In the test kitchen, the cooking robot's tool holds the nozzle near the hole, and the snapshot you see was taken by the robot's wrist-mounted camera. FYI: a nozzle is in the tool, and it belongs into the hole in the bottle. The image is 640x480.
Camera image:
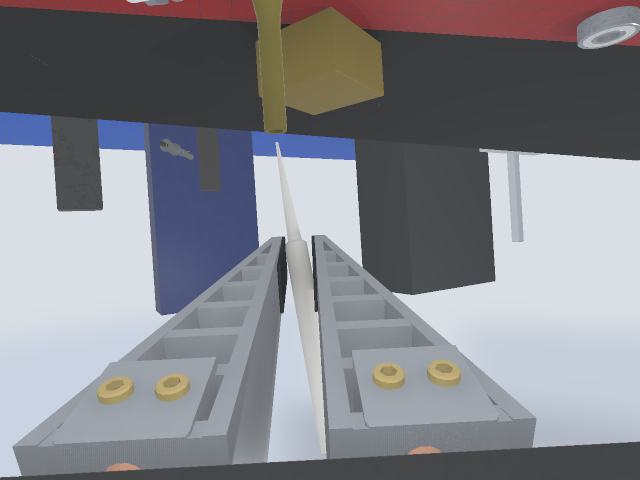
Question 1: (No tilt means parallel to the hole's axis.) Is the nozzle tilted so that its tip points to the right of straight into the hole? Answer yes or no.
no
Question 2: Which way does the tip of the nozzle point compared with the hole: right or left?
Left
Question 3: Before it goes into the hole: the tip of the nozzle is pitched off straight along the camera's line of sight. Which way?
Away from the lens
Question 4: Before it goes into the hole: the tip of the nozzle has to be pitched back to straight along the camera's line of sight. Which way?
Toward the lens
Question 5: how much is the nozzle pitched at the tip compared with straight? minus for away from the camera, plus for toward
-16°
